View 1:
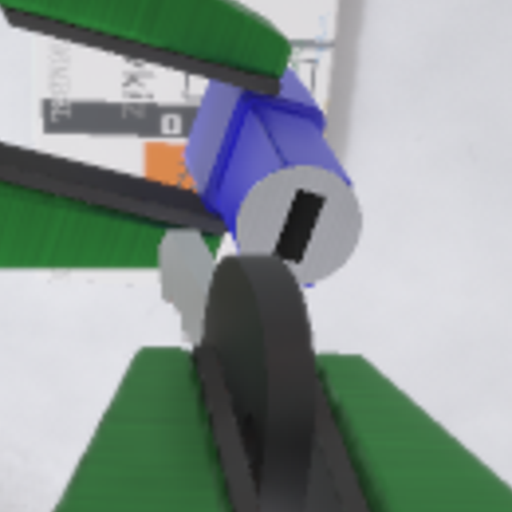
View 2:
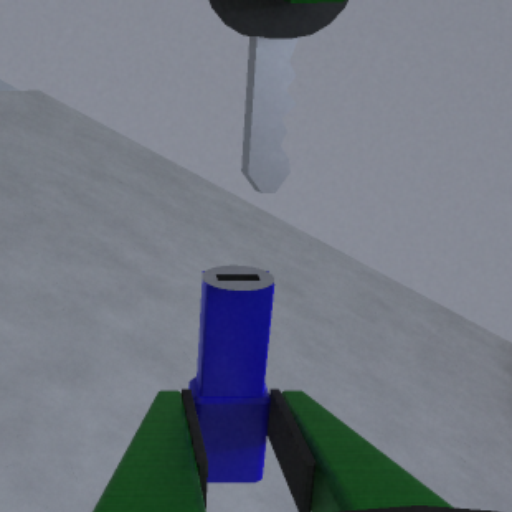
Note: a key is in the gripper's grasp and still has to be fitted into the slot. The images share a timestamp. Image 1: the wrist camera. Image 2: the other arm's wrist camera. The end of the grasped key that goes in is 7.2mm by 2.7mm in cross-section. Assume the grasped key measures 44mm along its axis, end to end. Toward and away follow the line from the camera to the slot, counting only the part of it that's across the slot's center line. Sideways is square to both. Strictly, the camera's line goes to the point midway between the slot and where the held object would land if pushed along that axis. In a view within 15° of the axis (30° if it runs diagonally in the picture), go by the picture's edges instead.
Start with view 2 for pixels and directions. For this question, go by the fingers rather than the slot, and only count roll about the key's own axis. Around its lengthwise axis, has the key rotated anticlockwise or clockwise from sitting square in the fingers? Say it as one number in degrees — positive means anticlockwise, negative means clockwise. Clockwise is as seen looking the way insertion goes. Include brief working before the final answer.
Across its tip, its midline runs from (258, 192) to (271, 191)
Square in the fingers, that would run from (258, 192) to (271, 191)
So it's rolled about 0°
=> 0
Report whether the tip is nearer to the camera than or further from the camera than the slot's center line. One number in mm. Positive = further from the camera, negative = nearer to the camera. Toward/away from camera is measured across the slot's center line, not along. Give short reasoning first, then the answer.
View 2: tip at (265, 191), slot at (237, 277)
View 1: tip at (173, 255), slot at (298, 226)
Let g be the gap along the axis, d the offset away from view 2's camera, and s the offset to the right in view 2
s ≈ 3.3 mm
In view 2 it looks 13.4 mm out along the axis: 0.94 g + 0.34 d = 13.4
In view 1 it looks -3.2 mm out along the axis: 0.37 g + 0.77 d + 0.52 s = -3.2
Solving: g = 20.0 mm, d = -16.0 mm
=> -16.0
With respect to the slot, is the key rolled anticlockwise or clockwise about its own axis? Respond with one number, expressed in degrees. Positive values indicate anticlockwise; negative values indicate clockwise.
+15
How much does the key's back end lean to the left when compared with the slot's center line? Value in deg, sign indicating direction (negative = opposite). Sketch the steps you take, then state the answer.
Tip at (265, 191)
20 mm back along its center line: (275, 51)
If it were straight, that would be at (277, 52)
The difference has a component of 2.3 px to the left
At about 7.03 px/mm, that's 2.3 / 7.03 = 0.3 mm
Its back end leans asin(0.3 / 20) = 1° that way, so its tip points to the right
=> +1
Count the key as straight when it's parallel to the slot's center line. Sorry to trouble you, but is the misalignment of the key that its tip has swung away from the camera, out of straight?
No
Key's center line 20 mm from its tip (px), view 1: (218, 337)
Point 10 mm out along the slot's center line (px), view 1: (316, 258)
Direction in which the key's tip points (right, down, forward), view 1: [-0.09, -0.42, 0.90]
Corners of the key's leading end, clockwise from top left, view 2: (255, 190), (268, 189), (275, 192), (262, 193)
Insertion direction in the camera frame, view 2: [0.00, 0.87, 0.49]
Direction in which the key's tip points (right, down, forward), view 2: [0.00, 0.91, 0.42]
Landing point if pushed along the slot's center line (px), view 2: (254, 311)
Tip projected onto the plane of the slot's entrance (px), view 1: (151, 190)
